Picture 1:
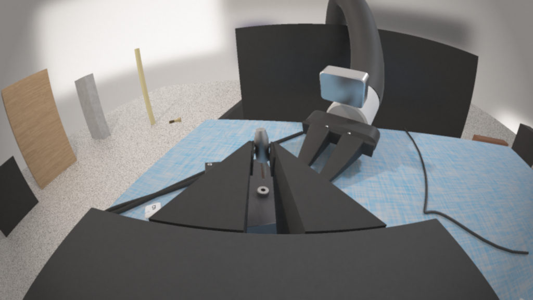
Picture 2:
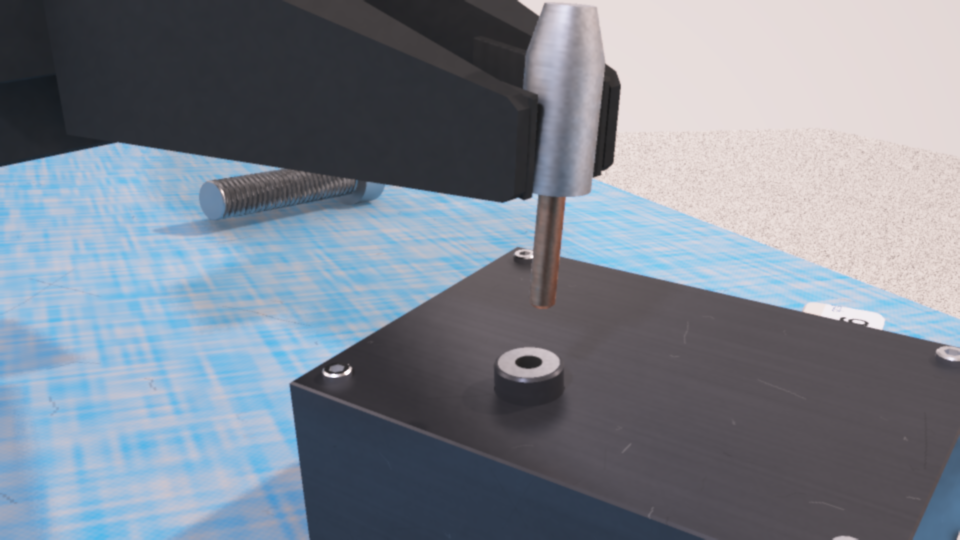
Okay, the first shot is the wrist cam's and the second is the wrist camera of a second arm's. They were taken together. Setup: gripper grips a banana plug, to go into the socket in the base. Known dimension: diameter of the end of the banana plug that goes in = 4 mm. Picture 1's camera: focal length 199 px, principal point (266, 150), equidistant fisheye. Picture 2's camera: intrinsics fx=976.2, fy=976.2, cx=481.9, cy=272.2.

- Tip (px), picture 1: (264, 177)
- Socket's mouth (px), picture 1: (263, 189)
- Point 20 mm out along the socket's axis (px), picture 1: (265, 170)
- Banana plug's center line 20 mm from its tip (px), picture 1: (262, 157)
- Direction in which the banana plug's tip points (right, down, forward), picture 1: [0.05, 0.88, 0.47]
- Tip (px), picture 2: (541, 305)
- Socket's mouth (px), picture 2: (528, 362)
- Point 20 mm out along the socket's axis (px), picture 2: (526, 242)
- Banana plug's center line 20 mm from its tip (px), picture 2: (554, 173)
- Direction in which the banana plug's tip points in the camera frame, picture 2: [-0.07, 0.95, 0.32]
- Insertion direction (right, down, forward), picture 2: [0.03, 0.92, 0.40]
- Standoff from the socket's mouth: 10.8 mm
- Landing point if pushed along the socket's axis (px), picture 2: (542, 369)
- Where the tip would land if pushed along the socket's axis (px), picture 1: (263, 187)
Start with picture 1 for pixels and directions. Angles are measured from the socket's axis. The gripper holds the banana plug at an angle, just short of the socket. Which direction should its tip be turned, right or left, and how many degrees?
Left, 8 degrees
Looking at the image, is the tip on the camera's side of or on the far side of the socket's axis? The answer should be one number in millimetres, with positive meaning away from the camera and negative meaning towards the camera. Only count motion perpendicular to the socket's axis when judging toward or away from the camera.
3.0
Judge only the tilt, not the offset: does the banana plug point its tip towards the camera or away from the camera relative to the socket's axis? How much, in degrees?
1° away
